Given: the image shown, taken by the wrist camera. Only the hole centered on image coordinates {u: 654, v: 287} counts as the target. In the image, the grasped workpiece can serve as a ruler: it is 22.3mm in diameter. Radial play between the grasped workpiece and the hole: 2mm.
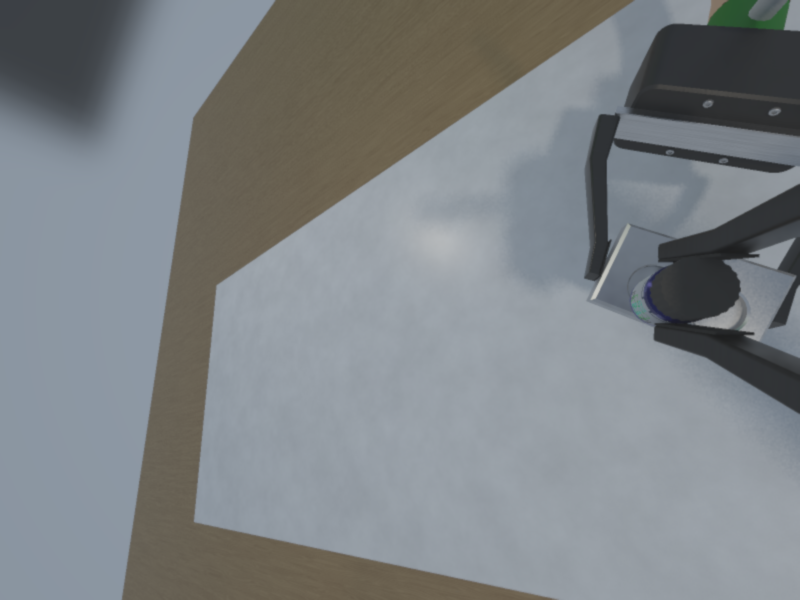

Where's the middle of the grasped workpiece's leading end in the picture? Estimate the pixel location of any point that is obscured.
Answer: (658, 301)

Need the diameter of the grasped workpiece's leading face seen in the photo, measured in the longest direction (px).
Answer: 50 px

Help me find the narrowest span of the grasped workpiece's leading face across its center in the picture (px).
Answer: 41 px

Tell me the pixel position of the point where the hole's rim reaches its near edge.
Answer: (629, 291)

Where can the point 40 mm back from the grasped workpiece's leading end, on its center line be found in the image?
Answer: (698, 286)

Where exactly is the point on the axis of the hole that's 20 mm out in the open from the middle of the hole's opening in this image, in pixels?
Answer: (669, 284)

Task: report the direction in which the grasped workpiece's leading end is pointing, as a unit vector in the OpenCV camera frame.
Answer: [0.36, 0.13, 0.92]

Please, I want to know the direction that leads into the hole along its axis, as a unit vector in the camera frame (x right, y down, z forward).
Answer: [0.32, 0.05, 0.95]

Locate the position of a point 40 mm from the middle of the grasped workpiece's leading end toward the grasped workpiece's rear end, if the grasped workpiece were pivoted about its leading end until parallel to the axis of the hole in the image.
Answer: (706, 296)

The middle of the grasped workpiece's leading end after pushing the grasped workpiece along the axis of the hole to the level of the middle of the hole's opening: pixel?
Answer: (618, 306)

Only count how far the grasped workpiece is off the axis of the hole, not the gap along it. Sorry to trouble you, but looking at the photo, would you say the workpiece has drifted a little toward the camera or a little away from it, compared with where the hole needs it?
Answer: toward

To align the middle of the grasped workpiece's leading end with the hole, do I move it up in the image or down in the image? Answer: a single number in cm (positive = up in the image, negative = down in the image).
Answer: 0.7

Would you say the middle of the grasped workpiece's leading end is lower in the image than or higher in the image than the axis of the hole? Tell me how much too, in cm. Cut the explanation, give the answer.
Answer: lower, 0.7 cm
